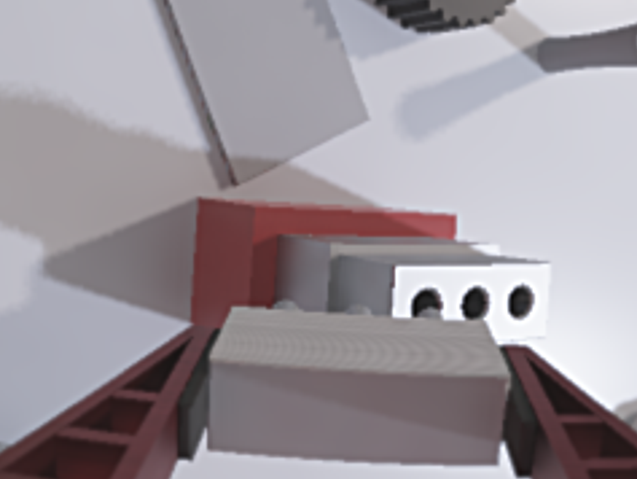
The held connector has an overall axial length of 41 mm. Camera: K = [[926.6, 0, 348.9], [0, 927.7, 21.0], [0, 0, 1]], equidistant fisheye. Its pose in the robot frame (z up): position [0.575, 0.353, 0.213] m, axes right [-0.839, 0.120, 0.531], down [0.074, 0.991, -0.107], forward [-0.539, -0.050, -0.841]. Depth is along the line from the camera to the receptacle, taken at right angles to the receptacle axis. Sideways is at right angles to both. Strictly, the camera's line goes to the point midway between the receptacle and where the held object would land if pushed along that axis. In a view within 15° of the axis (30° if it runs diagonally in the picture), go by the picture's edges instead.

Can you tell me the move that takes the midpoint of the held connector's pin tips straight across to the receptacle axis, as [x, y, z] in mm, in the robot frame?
[-32.9, 7.5, 0.0]
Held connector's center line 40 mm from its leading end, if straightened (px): (522, 363)
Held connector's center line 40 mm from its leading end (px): (356, 414)
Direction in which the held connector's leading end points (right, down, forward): [0.01, 0.01, 1.00]
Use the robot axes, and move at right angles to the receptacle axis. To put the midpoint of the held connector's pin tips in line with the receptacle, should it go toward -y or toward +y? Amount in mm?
+y, 7.5 mm
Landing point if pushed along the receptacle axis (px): (327, 308)
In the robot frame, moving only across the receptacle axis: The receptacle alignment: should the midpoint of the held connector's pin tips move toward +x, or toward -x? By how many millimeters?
-x, 32.9 mm
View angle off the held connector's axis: 18 degrees
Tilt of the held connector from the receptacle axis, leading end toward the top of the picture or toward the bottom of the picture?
Up
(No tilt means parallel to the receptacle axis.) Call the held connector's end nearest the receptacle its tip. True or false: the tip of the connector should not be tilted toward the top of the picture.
True
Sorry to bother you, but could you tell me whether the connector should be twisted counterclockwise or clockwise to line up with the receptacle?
Clockwise
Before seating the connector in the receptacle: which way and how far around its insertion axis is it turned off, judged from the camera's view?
counterclockwise 3°
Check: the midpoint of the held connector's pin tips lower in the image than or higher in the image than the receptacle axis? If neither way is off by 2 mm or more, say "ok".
Lower
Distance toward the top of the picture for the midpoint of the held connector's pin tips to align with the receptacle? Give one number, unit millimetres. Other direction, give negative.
7.4
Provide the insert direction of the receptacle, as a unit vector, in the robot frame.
[0.00, 0.00, -1.00]
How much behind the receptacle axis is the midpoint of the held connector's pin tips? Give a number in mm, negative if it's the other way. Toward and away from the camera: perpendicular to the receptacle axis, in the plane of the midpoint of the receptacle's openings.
-32.9
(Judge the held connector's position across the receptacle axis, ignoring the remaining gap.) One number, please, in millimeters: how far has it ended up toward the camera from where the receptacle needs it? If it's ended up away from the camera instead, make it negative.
+32.9 mm
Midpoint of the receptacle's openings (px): (475, 304)
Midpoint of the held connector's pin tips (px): (358, 318)
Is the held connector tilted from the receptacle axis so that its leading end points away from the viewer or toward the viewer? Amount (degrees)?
Away, 30 degrees
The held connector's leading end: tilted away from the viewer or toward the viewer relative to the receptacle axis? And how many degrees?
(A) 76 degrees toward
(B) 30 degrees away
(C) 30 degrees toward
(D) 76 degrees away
B
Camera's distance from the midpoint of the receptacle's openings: 18.4 cm
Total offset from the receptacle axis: 33.7 mm
